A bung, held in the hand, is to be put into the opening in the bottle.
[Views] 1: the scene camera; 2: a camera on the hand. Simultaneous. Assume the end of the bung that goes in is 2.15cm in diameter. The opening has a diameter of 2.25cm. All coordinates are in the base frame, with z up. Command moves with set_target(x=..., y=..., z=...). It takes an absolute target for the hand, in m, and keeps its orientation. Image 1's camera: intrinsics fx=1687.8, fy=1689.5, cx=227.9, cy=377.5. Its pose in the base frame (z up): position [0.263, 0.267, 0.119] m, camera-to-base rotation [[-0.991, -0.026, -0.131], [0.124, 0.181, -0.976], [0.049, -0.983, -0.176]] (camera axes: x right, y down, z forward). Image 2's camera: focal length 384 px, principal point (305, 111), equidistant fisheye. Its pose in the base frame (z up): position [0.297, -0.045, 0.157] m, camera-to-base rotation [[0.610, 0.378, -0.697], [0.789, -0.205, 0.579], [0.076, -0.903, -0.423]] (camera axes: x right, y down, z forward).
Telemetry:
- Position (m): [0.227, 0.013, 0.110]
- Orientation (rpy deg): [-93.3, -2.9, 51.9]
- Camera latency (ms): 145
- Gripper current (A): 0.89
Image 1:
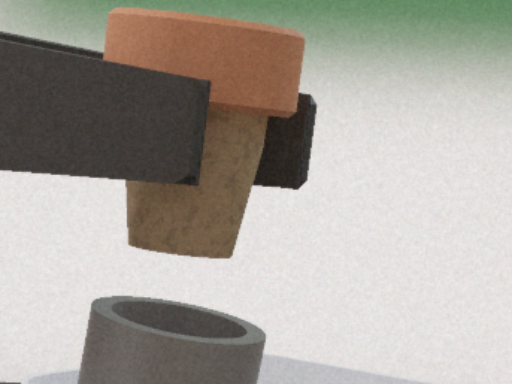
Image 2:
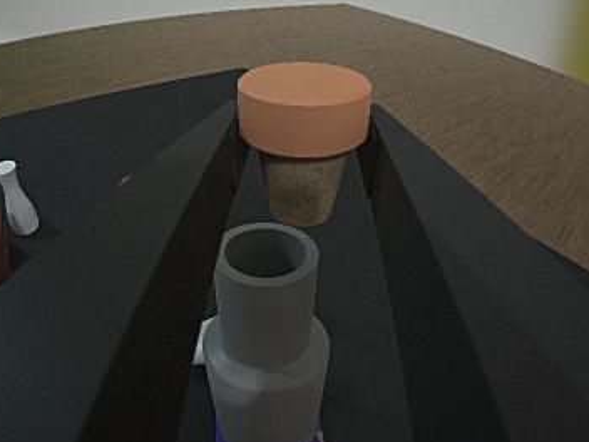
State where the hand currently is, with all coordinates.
[0.227, 0.013, 0.110]
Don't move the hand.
set_target(x=0.227, y=0.013, z=0.110)
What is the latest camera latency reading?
145 ms
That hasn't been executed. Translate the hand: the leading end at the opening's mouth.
set_target(x=0.226, y=0.003, z=0.098)
